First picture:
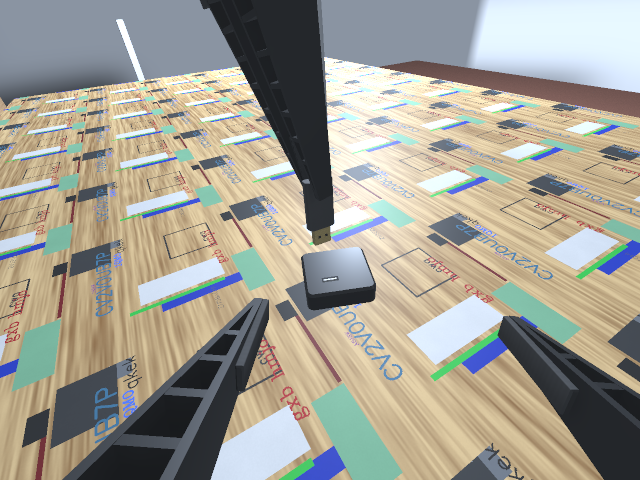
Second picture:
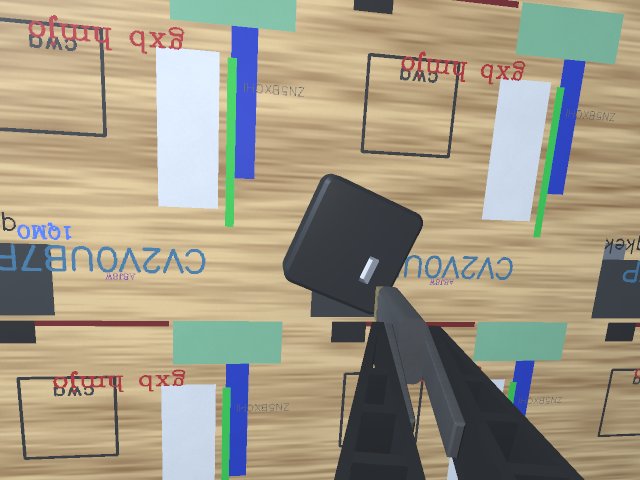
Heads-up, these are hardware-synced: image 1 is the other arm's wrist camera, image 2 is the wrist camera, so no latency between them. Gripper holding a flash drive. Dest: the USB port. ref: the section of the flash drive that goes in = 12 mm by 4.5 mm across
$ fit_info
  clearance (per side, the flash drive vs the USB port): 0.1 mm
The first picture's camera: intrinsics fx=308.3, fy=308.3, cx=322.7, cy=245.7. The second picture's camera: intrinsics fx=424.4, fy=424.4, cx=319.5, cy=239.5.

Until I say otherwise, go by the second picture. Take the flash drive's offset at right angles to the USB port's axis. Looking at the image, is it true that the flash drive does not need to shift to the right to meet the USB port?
No

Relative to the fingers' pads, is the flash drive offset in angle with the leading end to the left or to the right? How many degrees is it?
left, 3 degrees

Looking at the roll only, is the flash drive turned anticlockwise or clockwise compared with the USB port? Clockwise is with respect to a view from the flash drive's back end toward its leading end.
anticlockwise

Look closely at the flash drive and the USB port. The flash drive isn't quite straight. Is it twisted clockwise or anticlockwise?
anticlockwise

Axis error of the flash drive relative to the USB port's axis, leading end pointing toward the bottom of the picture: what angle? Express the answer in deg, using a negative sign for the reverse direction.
3

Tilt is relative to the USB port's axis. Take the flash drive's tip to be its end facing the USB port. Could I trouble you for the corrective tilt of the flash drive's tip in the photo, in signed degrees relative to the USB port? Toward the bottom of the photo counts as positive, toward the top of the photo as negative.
-3°

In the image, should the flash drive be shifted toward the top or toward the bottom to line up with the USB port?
Toward the top

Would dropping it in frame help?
No

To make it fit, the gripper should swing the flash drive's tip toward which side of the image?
Left

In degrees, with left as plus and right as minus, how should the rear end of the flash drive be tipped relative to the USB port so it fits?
-5°
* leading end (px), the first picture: (321, 241)
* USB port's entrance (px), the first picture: (330, 279)
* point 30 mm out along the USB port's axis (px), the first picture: (328, 247)
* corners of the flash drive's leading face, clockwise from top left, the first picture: (312, 243), (327, 237), (331, 240), (315, 246)
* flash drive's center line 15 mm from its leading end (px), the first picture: (320, 222)
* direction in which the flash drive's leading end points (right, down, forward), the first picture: [0.06, 0.84, 0.54]
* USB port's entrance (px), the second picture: (368, 270)
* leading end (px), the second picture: (380, 302)
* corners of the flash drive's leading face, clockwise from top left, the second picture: (375, 286), (387, 286), (385, 317), (373, 317)
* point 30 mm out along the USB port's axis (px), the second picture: (388, 291)
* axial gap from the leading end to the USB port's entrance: 33.7 mm
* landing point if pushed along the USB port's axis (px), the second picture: (360, 276)
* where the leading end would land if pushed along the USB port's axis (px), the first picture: (324, 277)
